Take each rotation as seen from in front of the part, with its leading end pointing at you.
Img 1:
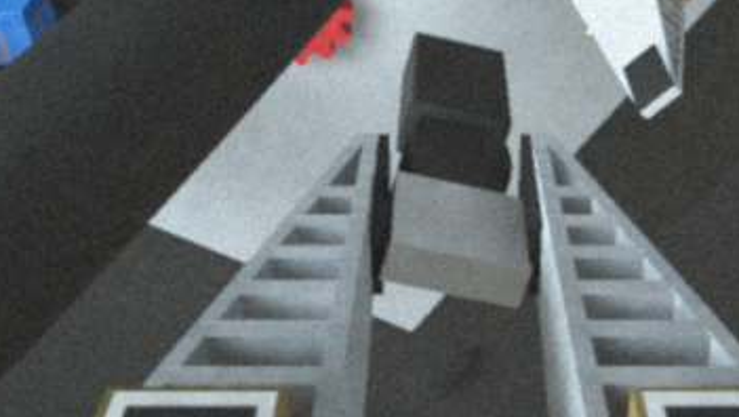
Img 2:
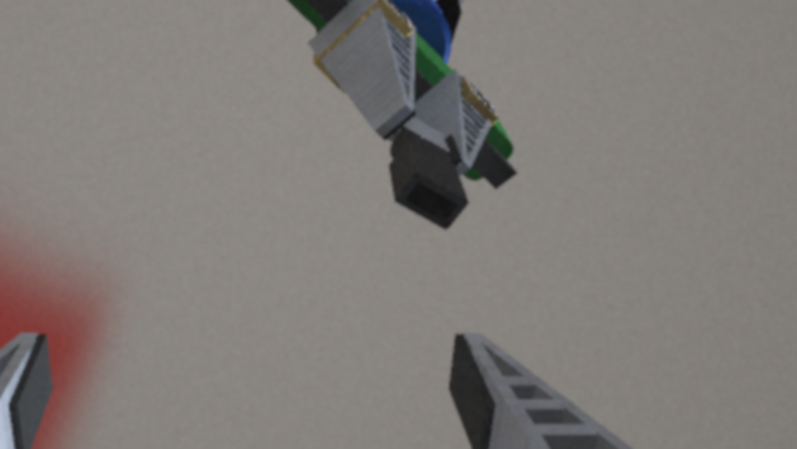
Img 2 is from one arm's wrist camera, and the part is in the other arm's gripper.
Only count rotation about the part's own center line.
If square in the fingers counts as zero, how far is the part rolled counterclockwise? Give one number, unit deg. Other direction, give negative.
14.9
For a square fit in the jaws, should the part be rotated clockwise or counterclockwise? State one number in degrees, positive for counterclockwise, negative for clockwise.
-14.9
